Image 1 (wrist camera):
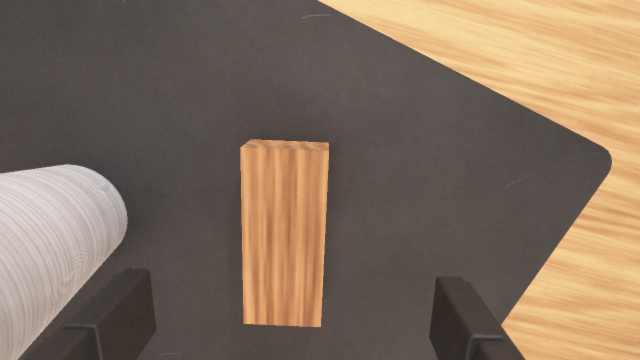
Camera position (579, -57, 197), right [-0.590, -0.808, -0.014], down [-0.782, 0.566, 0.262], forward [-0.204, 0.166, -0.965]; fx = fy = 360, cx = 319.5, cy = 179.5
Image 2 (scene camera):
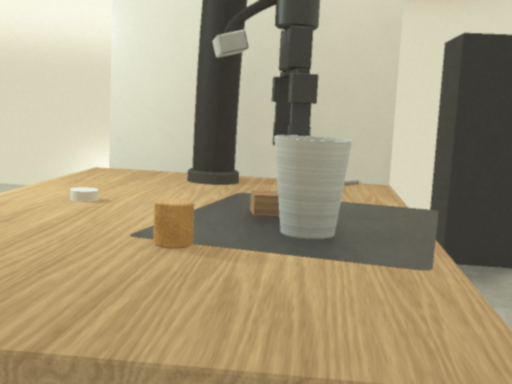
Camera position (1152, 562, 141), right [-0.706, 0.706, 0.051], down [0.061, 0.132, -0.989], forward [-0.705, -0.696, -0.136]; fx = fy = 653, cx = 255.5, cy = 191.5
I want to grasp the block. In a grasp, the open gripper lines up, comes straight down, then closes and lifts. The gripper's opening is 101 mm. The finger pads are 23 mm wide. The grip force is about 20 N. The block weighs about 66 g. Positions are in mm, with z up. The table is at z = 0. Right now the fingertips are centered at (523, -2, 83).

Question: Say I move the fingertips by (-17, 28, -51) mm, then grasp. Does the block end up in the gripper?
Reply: No.

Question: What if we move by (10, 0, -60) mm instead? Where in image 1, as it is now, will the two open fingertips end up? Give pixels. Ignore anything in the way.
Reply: (194, 219) and (388, 224)

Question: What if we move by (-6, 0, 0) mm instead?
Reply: (165, 312) and (440, 319)

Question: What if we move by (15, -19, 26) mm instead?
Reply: (122, 281) and (490, 290)

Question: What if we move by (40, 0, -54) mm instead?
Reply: (148, 176) and (356, 181)

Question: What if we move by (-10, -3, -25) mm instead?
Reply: (200, 279) and (433, 285)

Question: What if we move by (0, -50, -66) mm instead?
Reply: (283, 176) and (479, 181)
